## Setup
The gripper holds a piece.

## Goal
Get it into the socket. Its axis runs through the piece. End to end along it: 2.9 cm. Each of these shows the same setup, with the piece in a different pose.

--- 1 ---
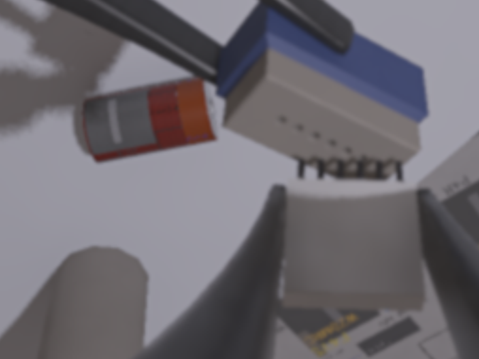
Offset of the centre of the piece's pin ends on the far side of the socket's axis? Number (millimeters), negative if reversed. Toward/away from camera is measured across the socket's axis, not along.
3.6
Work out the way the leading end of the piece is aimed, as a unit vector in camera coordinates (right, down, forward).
[0.04, -0.69, 0.73]

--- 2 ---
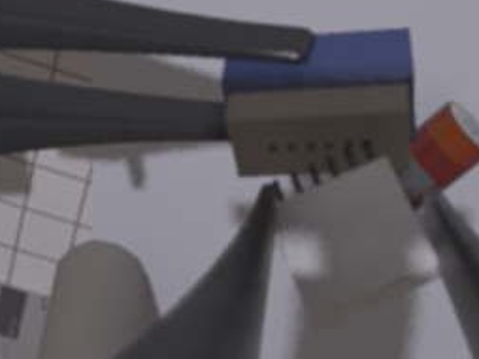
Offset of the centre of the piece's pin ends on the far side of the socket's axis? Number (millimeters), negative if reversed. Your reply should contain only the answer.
-0.2
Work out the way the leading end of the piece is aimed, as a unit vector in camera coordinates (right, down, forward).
[-0.28, -0.67, 0.68]

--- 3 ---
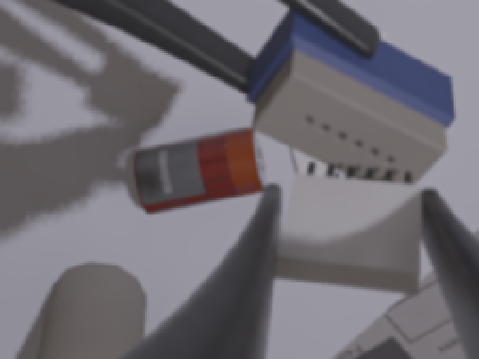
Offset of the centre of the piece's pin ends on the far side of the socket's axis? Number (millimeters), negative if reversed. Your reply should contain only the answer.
3.8
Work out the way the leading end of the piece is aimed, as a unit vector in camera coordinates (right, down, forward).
[0.15, -0.49, 0.86]

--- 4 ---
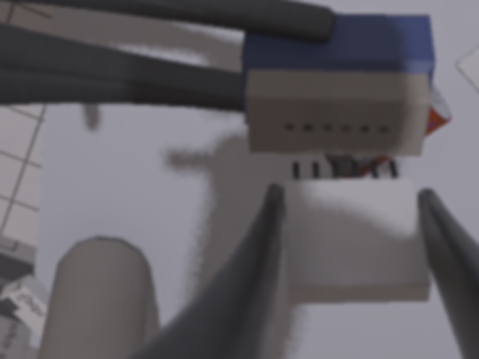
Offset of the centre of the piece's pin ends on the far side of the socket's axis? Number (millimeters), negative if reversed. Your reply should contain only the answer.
2.5
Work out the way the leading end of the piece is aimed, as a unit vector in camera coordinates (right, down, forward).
[-0.03, -0.63, 0.77]

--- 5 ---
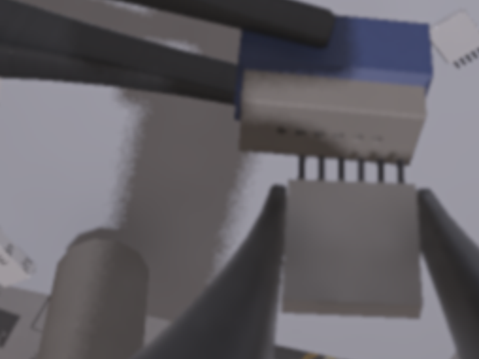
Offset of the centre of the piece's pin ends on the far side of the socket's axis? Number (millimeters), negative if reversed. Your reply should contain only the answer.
0.2
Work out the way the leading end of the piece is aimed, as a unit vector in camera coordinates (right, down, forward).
[0.05, -0.76, 0.64]

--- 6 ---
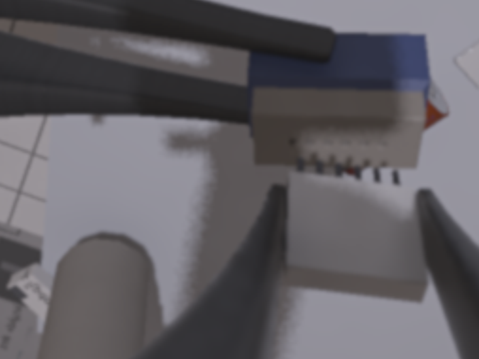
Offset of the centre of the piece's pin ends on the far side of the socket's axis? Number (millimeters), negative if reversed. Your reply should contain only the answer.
-5.9
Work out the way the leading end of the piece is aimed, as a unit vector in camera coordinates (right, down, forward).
[0.02, -0.56, 0.83]

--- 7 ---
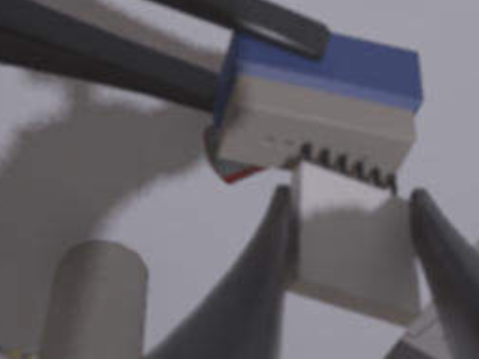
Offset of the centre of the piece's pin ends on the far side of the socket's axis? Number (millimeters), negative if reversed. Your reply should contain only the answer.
1.9
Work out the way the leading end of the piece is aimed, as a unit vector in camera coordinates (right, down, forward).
[0.03, -0.71, 0.70]
